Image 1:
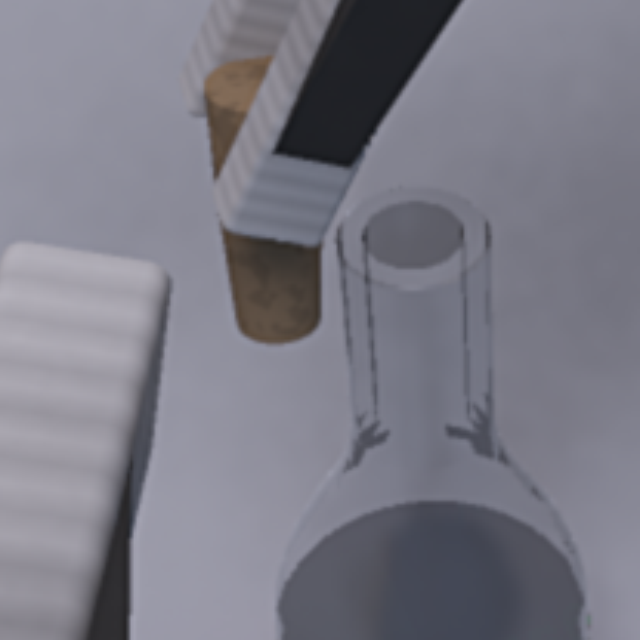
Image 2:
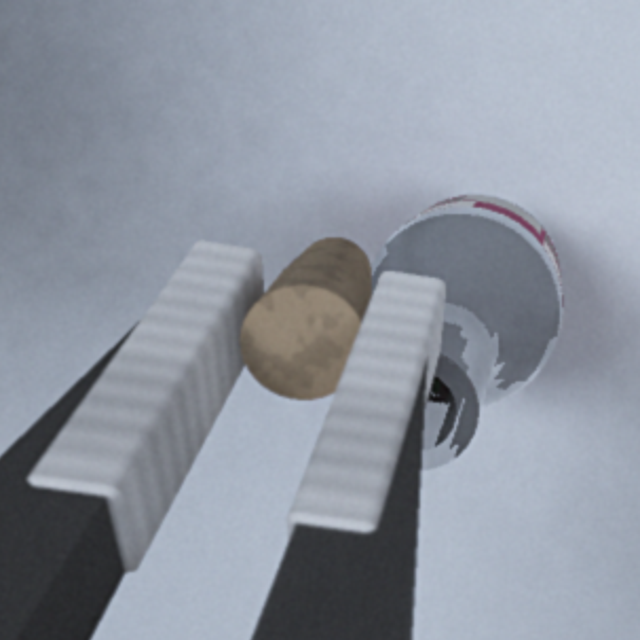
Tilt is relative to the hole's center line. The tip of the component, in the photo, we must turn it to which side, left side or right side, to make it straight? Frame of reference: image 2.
right
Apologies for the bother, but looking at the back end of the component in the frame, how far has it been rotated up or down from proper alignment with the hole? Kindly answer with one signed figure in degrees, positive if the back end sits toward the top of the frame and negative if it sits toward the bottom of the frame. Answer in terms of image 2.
-4°
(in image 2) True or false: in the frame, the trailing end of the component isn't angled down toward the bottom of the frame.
False
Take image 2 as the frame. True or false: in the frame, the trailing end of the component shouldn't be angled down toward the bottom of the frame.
True
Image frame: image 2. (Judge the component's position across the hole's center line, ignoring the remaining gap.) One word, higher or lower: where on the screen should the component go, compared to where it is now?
lower
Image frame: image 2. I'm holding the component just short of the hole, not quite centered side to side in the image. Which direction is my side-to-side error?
Leftward.
